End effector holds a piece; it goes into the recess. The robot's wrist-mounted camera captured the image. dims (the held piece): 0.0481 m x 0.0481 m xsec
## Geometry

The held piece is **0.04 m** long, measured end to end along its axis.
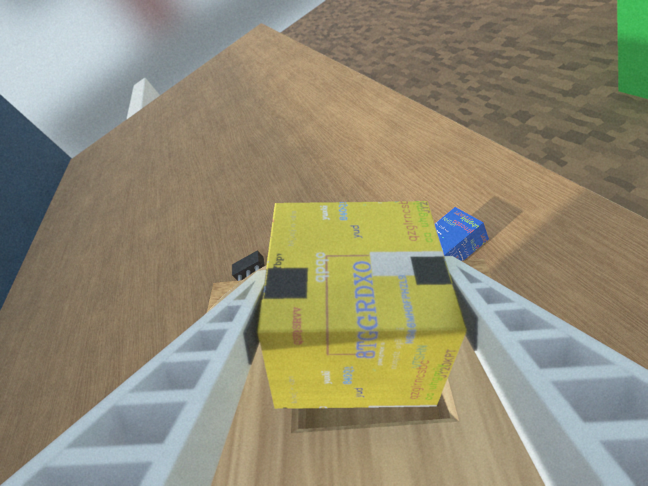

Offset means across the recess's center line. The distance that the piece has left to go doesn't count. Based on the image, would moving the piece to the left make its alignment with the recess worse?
Yes
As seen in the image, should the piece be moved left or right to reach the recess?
Right
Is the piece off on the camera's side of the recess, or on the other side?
the camera's side
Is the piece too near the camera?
Yes
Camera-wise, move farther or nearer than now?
Farther
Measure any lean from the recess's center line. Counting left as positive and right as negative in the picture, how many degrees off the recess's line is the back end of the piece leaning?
-5°
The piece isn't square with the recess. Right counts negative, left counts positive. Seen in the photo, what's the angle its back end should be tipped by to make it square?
5°
